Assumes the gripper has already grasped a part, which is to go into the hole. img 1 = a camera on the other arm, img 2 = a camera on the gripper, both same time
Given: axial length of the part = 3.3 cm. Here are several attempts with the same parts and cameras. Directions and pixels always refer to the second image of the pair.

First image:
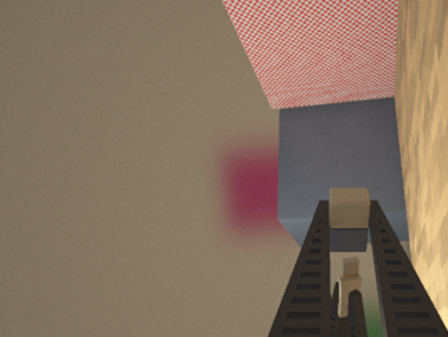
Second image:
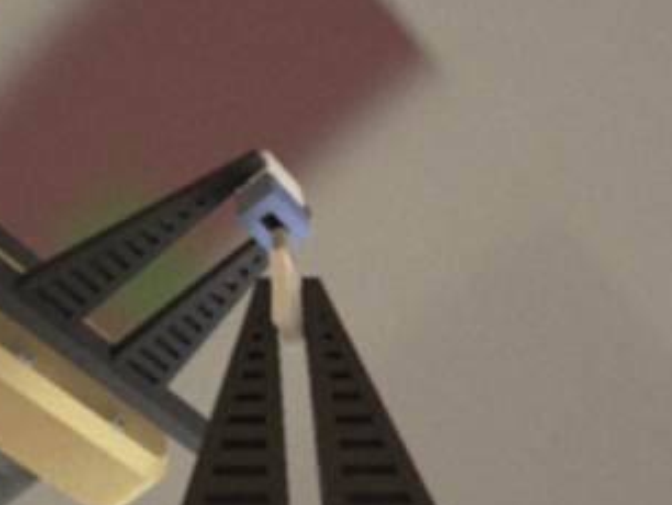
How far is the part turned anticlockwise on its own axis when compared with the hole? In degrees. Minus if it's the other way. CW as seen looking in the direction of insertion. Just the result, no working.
-15
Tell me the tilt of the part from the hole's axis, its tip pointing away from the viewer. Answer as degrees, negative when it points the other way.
-2
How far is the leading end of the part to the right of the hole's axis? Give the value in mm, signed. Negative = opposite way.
1
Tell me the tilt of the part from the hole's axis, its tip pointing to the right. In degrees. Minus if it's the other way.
4
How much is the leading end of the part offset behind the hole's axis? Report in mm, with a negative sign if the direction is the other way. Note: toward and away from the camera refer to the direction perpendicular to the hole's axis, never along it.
-3
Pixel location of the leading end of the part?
(283,239)
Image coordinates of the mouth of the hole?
(274,226)
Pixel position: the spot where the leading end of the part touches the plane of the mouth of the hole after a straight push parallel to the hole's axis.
(277,214)

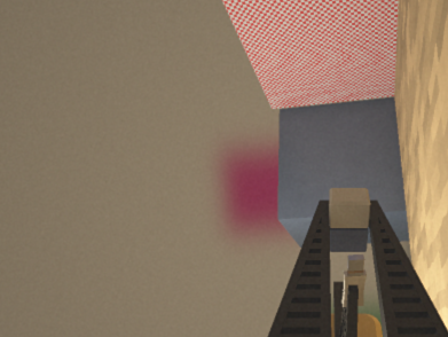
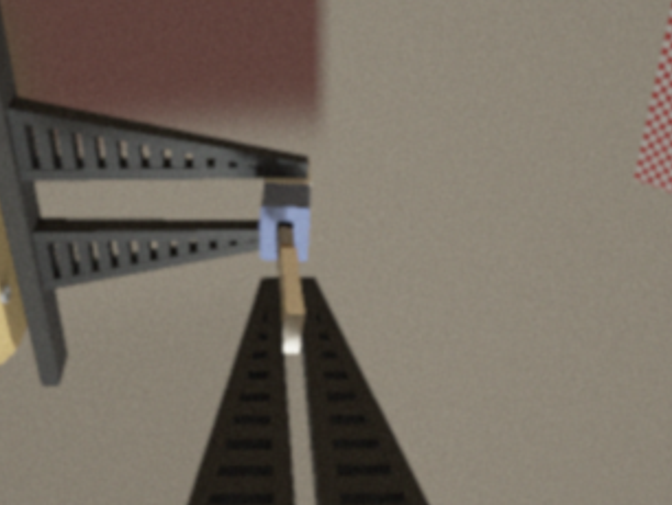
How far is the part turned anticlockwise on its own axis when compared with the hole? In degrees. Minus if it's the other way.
-5
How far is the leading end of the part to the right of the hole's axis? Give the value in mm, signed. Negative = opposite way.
0
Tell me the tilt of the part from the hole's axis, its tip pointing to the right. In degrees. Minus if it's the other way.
-5
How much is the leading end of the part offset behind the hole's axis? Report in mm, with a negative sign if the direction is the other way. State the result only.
-4
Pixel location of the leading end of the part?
(284,239)
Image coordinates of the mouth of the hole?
(284,234)
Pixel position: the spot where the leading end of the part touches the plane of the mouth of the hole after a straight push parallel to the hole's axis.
(286,220)

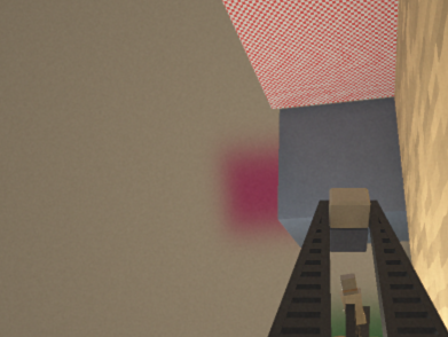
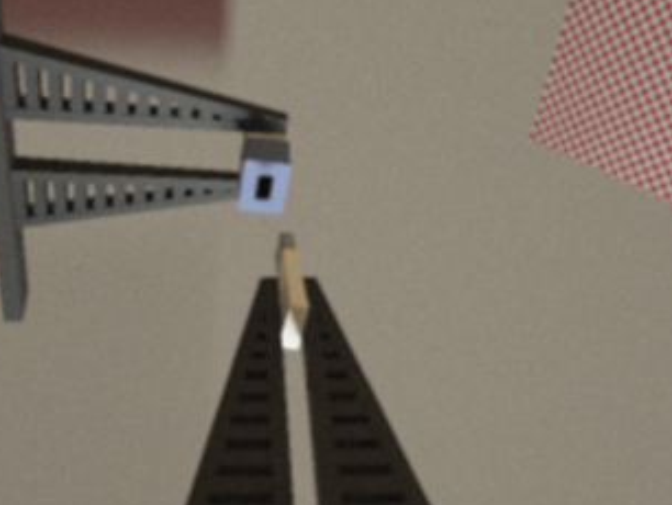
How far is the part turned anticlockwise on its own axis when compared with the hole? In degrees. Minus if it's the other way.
-3
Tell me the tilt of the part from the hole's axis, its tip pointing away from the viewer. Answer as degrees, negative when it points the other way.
10
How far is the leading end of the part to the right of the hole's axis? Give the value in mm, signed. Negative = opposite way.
5
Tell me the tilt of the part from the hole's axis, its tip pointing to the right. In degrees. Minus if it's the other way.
-2
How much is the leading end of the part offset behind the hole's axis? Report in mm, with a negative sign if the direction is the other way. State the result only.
0
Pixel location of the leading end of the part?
(284,245)
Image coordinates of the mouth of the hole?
(264,187)
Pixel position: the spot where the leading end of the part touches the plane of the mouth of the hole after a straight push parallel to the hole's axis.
(281,186)

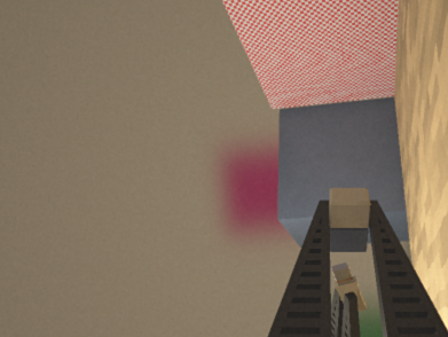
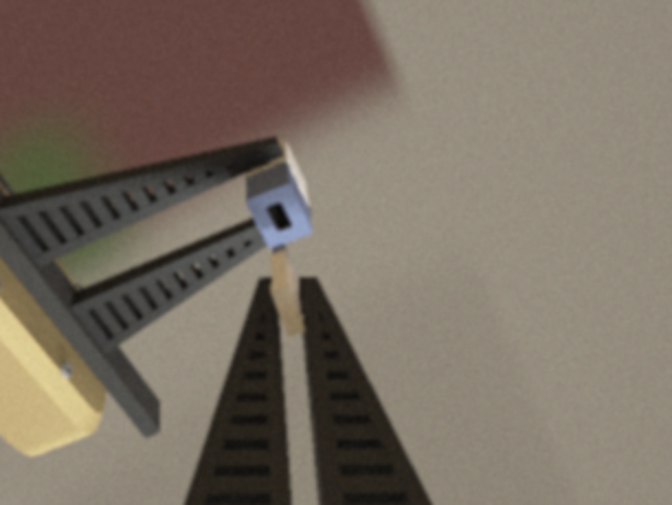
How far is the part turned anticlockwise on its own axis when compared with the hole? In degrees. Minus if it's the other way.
-4
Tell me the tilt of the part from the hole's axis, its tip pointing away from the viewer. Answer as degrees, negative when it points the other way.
17
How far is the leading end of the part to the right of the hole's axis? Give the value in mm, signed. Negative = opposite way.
0
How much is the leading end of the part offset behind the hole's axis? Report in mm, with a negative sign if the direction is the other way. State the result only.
3
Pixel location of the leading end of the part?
(283,258)
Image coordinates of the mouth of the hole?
(279,217)
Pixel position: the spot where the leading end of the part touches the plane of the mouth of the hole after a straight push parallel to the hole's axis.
(280,228)

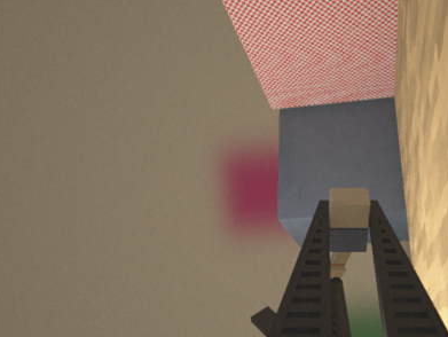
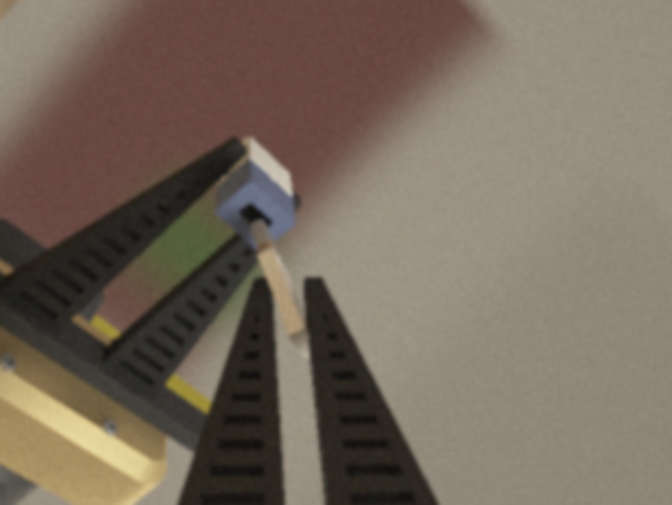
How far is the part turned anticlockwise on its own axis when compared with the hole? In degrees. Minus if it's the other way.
-18
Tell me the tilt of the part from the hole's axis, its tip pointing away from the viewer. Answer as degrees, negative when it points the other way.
-15
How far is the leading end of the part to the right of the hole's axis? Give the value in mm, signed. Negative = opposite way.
1
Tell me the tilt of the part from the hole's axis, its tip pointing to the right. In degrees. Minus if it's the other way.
-13
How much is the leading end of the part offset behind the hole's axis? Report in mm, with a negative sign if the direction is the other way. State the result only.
1
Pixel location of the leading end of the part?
(260,230)
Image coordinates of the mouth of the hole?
(255,217)
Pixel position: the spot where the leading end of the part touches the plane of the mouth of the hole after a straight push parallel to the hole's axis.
(260,221)

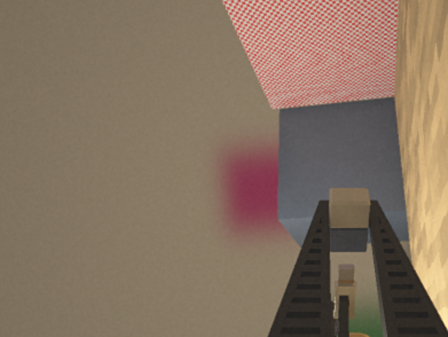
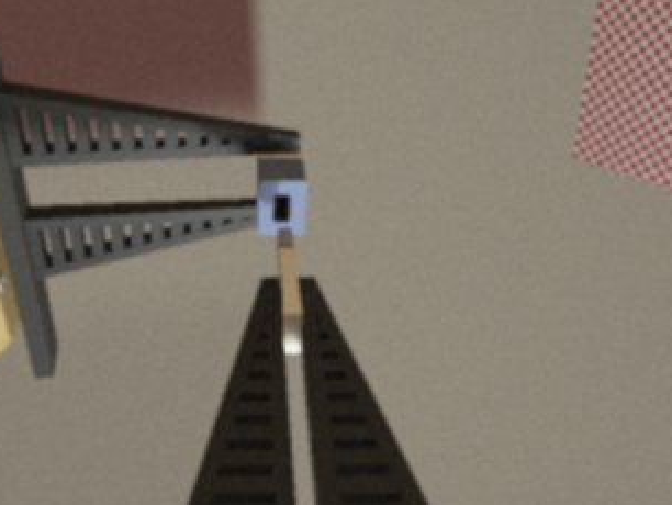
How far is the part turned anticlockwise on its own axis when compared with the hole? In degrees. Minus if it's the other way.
0
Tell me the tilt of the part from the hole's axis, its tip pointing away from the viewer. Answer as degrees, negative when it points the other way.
0
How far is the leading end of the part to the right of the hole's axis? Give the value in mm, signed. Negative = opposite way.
0
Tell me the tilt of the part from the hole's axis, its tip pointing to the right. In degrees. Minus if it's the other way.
0
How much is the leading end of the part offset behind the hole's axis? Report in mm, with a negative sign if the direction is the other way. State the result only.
0
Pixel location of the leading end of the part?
(284,239)
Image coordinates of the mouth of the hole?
(281,208)
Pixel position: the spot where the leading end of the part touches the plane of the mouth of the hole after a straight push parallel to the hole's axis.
(281,208)
